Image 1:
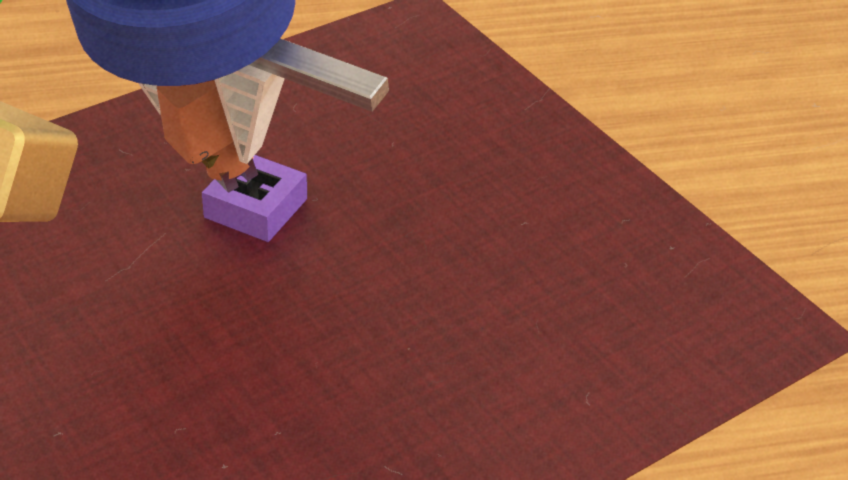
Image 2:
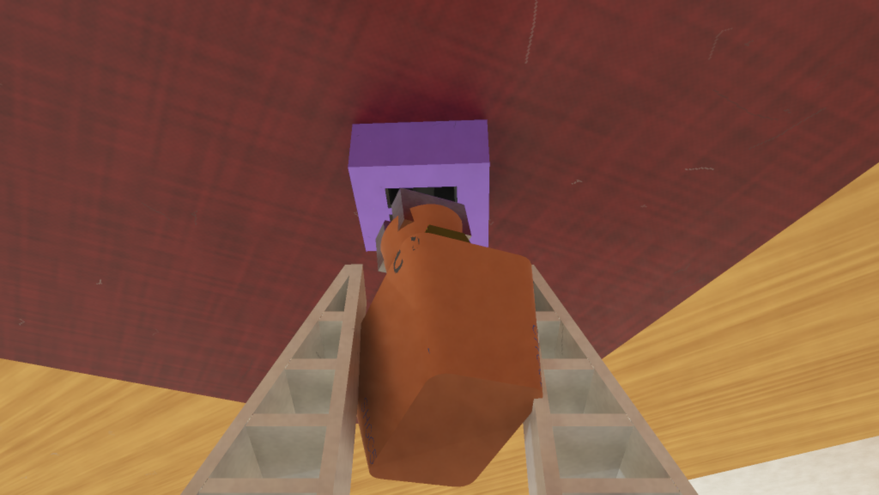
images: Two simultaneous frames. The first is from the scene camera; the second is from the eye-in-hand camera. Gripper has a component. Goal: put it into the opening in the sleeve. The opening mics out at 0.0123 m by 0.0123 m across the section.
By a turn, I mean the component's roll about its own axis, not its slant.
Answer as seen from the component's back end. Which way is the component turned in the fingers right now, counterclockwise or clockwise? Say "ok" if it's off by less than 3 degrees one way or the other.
Clockwise
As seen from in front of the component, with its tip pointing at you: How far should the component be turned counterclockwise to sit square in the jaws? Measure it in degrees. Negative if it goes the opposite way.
-24
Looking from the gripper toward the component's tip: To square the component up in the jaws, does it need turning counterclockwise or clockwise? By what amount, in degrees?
Counterclockwise, 24 degrees
